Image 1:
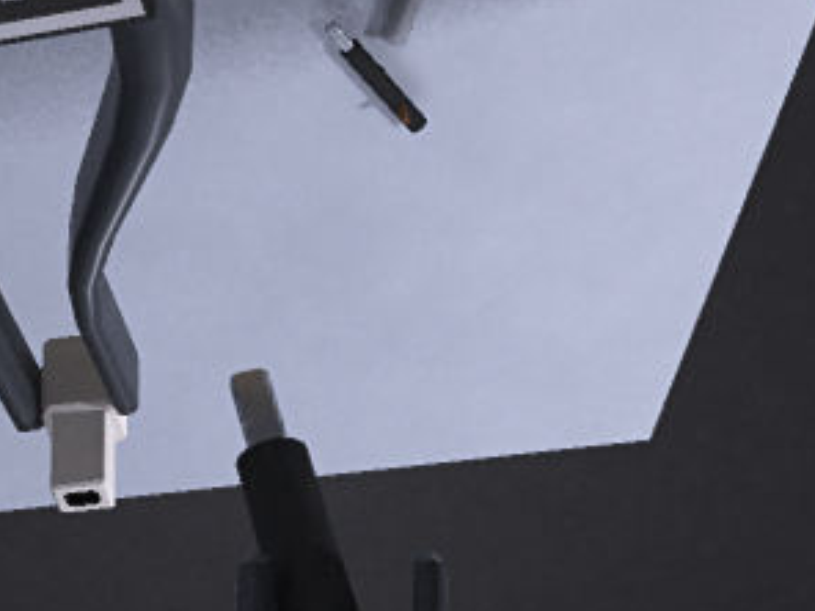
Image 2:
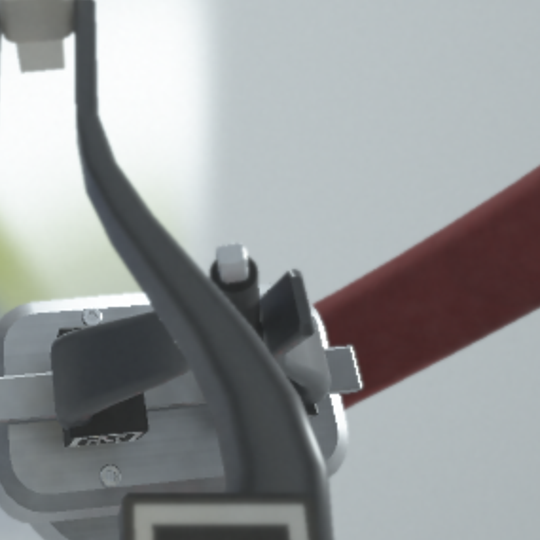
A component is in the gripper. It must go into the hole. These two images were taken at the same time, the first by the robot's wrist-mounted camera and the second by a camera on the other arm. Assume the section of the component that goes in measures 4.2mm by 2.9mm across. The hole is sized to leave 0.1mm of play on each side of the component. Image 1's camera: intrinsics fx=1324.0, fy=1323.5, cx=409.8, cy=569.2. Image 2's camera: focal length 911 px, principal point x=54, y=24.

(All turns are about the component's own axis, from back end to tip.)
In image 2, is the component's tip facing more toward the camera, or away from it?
Toward
